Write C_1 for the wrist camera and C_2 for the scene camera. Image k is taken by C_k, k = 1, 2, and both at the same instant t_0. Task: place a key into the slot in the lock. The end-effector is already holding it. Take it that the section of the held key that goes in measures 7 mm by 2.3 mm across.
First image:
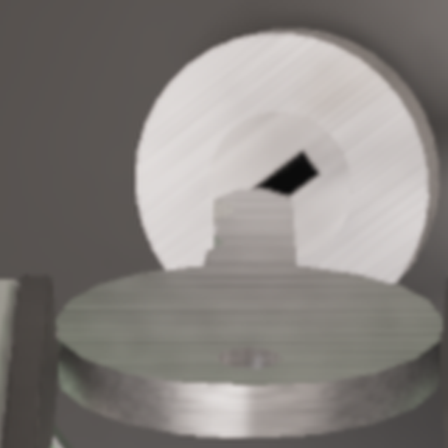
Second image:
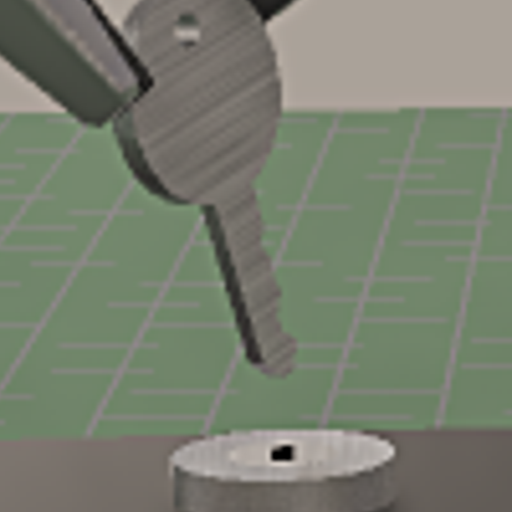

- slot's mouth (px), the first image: [279, 186]
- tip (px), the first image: [249, 203]
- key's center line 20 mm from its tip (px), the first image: [249, 273]
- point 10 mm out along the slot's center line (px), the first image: [249, 204]
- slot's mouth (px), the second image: [283, 454]
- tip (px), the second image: [281, 373]
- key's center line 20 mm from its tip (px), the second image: [234, 218]
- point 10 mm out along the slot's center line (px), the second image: [280, 371]
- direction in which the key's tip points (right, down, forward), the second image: [0.23, 0.88, 0.42]
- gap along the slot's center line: 10 mm
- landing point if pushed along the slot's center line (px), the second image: [284, 454]
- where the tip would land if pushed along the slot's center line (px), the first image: [278, 184]
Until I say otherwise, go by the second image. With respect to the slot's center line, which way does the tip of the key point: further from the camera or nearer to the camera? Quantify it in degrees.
further, 8°
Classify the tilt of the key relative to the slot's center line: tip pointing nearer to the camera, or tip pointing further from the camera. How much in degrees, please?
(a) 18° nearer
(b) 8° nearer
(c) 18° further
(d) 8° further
d
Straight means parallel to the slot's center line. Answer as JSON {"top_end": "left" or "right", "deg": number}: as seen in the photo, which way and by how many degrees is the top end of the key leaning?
{"top_end": "left", "deg": 14}
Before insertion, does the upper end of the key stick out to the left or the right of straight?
left
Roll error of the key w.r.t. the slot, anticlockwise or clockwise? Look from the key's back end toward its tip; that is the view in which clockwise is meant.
clockwise
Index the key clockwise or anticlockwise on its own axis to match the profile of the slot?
anticlockwise
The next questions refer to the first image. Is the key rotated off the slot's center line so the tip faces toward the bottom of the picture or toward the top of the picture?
up
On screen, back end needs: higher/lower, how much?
Higher, 5°
